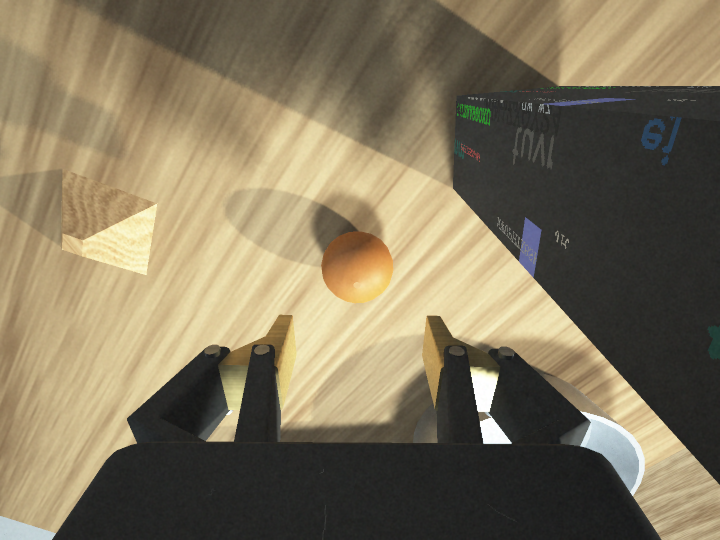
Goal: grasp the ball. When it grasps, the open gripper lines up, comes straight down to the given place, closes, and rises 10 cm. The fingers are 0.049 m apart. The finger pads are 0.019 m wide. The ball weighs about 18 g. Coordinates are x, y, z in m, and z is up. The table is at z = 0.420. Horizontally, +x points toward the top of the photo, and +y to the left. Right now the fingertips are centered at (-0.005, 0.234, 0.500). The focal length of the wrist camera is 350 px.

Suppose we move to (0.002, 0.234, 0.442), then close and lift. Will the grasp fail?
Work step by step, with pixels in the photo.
Open fingertips: (312, 254) and (407, 254)
Their height above the table: 0.022 m
Way in: clear.
The fingers overlap it by 0.017 m from their tips.
Width at the pads: 0.037 m
Once gripped, the pads press on it about 10° from head-on.
Weight: about 18 g
Center of mass: (357, 267), 0.008 m horizontally from the middle of where it's gripped
The pads can hold that.
Answer: No.

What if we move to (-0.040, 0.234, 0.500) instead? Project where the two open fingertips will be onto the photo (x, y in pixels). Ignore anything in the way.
(301, 401) and (417, 402)

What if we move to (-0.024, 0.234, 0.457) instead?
(311, 313) and (407, 313)

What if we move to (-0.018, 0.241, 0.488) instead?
(285, 343) and (400, 343)
